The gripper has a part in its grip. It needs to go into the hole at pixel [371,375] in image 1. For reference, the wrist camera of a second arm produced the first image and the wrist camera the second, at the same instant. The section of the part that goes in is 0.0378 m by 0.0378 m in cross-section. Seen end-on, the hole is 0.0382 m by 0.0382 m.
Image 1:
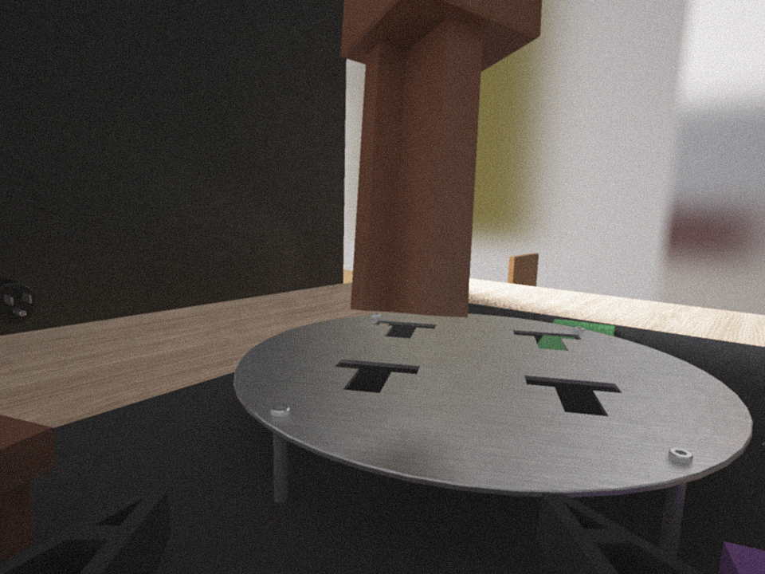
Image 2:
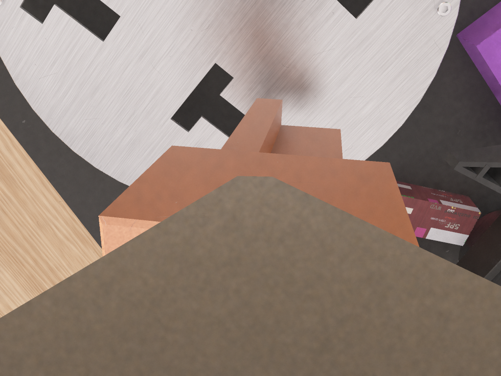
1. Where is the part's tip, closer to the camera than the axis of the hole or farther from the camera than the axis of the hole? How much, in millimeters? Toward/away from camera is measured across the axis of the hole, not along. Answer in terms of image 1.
31.0 mm closer

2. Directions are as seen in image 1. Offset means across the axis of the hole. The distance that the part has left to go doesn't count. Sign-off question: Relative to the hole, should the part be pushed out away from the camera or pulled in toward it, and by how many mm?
Out away from the camera, 31.0 mm

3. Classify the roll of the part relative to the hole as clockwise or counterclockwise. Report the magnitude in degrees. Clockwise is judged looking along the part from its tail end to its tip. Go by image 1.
39° counterclockwise

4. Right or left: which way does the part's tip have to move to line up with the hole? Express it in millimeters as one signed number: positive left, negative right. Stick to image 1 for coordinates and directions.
18.2

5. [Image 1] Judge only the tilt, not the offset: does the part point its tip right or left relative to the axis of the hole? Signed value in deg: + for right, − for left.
-2

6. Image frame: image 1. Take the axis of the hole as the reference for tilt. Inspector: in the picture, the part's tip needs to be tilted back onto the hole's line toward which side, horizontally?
Right

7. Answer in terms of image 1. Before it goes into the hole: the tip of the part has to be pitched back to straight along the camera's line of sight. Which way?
Away from the lens

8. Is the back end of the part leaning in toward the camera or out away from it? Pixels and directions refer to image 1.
away
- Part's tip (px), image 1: [418, 313]
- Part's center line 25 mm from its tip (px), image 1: [422, 245]
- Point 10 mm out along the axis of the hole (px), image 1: [372, 353]
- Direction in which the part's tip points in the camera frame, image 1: [-0.06, 1.00, -0.03]
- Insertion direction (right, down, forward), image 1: [-0.03, 0.99, 0.16]
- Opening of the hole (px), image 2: [221, 114]
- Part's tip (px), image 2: [296, 142]
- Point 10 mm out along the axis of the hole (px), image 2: [220, 121]
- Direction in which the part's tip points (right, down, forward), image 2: [0.15, -0.37, 0.92]
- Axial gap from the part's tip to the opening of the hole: 35.2 mm
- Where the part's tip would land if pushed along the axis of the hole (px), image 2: [290, 114]
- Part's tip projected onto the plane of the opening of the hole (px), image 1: [415, 405]
